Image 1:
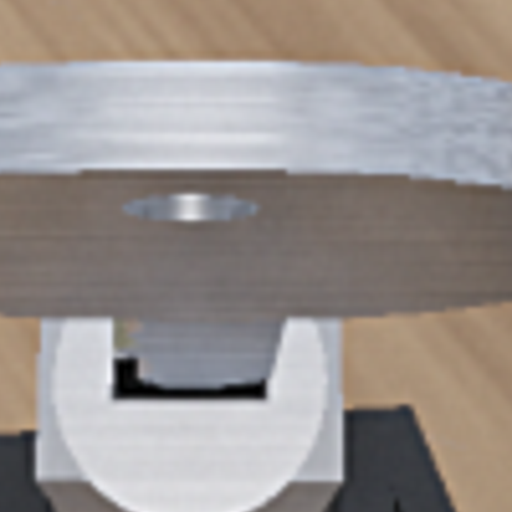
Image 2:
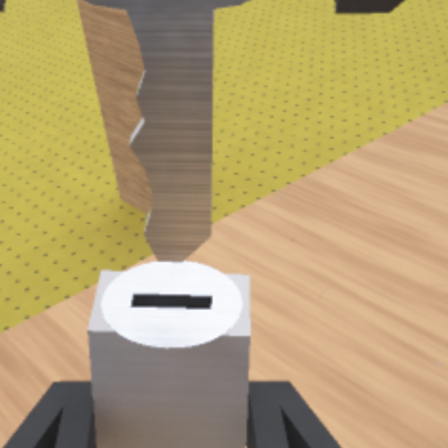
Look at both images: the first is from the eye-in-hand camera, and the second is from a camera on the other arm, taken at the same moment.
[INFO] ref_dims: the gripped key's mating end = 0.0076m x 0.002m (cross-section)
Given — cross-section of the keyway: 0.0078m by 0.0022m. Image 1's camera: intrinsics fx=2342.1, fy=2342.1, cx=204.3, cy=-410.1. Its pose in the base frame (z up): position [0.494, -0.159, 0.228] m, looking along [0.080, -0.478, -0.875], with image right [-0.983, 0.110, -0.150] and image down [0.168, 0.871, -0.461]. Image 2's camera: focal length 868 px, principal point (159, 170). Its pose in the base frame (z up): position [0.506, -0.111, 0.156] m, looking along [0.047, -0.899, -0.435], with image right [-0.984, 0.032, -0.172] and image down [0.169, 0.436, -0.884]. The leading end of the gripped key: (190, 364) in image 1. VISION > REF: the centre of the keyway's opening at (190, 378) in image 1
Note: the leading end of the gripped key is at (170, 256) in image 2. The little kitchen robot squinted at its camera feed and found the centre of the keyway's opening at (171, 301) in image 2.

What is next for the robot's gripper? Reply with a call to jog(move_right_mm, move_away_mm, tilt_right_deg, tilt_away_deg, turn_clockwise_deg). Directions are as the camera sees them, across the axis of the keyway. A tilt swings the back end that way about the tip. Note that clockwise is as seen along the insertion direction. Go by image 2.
jog(0.0, 0.0, 0, 0, 0)
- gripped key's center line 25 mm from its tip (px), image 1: (190, 277)
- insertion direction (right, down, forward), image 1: [-0.01, 0.43, 0.90]
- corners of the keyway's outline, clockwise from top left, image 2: (132, 293), (212, 295), (211, 310), (130, 307)
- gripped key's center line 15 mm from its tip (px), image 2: (168, 111)
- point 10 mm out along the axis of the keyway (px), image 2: (170, 213)
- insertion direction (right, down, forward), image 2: [0.02, 0.87, 0.49]
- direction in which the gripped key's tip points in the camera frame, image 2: [0.02, 0.87, 0.49]
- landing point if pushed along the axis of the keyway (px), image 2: (171, 301)
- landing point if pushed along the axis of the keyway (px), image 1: (190, 378)
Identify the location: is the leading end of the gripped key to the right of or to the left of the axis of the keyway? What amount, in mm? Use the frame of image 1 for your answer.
0.0 mm
